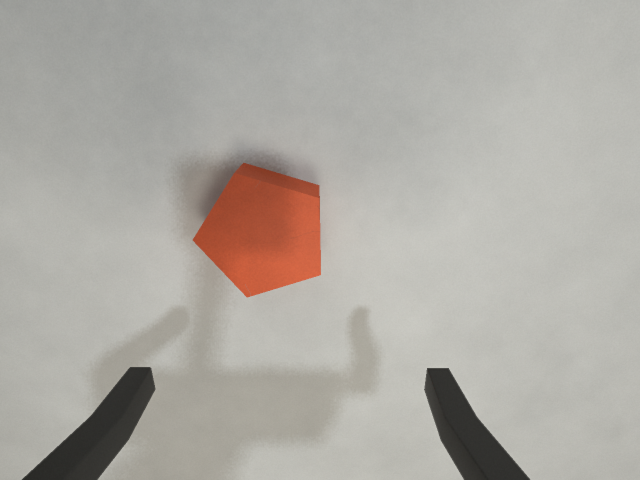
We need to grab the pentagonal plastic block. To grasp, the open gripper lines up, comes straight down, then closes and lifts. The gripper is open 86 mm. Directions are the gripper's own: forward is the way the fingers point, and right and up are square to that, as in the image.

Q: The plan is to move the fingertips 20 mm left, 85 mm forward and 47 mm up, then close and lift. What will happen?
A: A finger catches its edge, and pushes it aside.

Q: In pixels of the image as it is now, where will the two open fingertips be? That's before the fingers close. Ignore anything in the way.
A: (164, 171) and (348, 172)

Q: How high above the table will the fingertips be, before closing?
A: 5 mm
